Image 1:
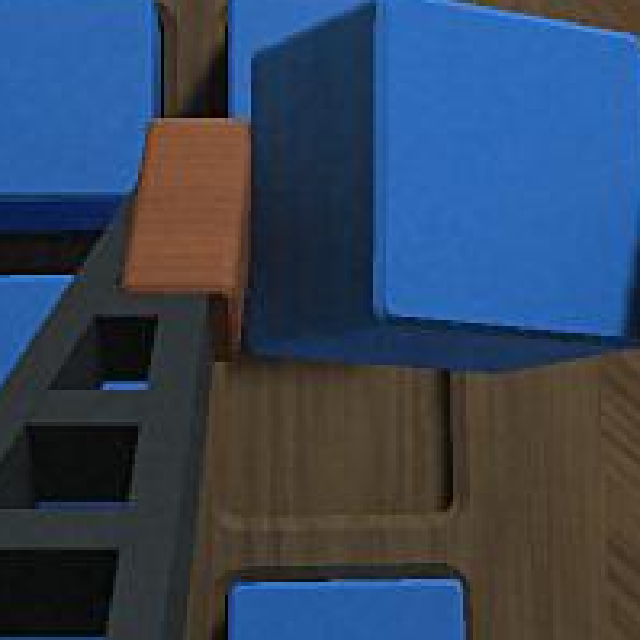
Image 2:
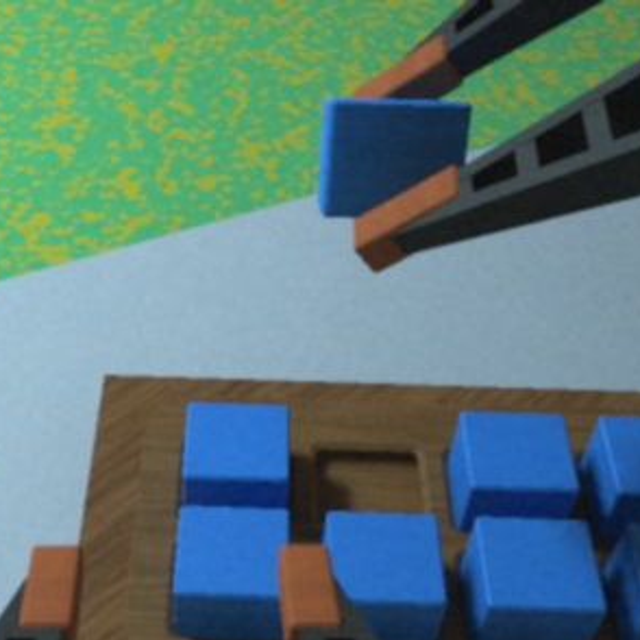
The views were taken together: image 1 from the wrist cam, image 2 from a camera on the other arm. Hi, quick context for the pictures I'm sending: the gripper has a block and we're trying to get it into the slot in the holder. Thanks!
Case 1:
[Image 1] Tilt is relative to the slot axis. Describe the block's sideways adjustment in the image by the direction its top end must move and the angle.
Left, 29°
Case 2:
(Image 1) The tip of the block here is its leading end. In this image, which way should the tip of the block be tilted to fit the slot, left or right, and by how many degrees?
Right, 29 degrees
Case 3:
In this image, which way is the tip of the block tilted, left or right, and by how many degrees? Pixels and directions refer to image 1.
Left, 29 degrees
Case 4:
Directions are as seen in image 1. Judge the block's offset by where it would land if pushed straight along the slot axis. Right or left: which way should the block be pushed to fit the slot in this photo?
It should be pushed to the left.
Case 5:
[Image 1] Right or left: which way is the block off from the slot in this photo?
It's off to the right.
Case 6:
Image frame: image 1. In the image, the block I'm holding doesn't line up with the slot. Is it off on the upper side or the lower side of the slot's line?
upper
